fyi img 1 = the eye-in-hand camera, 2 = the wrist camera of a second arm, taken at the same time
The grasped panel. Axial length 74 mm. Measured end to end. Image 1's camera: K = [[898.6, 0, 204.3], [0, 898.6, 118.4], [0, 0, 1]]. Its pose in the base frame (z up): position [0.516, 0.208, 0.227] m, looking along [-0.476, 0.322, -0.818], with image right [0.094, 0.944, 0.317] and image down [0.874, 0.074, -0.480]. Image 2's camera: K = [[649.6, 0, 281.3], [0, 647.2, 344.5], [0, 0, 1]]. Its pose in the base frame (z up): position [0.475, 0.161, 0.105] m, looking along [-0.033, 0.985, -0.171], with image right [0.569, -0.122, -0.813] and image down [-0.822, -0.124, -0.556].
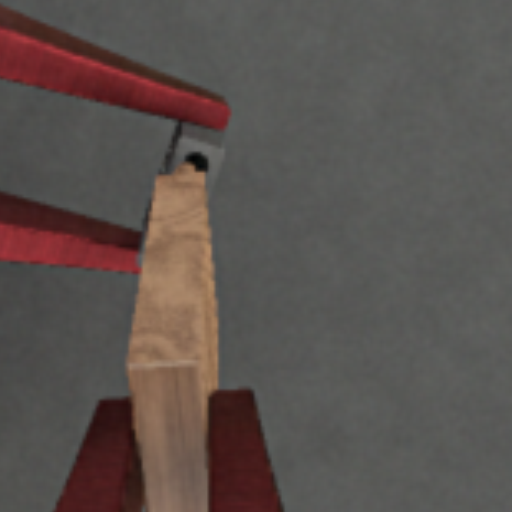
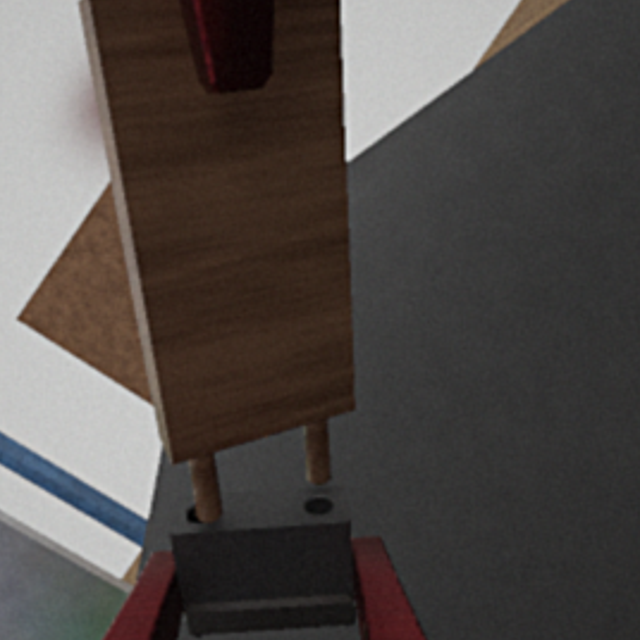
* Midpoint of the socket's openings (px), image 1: [180, 209]
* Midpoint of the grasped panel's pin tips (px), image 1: [189, 218]
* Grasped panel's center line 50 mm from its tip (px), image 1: [181, 361]
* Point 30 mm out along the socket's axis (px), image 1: [174, 280]
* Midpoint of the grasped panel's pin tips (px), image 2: [266, 497]
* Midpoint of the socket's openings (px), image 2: [259, 508]
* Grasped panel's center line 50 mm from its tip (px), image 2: [233, 193]
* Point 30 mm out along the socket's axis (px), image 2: [238, 340]
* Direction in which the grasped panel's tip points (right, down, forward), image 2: [0.08, 0.90, 0.42]
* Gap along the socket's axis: 0.2 mm
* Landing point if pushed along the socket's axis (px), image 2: [266, 498]
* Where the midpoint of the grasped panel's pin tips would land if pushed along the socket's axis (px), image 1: [189, 218]
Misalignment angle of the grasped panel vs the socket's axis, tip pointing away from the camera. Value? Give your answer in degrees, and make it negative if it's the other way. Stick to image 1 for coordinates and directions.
-0.5
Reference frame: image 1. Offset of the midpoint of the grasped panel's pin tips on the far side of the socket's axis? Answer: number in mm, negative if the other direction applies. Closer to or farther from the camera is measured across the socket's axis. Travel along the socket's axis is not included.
1.7
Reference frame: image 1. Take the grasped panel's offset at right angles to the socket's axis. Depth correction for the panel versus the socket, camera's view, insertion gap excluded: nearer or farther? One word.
nearer
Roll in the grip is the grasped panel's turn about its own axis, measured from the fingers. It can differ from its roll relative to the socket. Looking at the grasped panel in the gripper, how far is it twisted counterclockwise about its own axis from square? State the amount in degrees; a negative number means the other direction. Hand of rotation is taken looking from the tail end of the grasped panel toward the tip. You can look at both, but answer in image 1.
0.0
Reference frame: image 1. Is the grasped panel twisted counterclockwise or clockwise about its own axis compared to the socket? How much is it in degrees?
Counterclockwise, 23.4°
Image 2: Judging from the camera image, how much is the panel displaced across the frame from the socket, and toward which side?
1.4 mm toward the right
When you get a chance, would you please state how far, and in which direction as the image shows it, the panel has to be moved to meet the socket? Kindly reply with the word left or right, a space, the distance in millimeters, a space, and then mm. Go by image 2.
left 1.4 mm
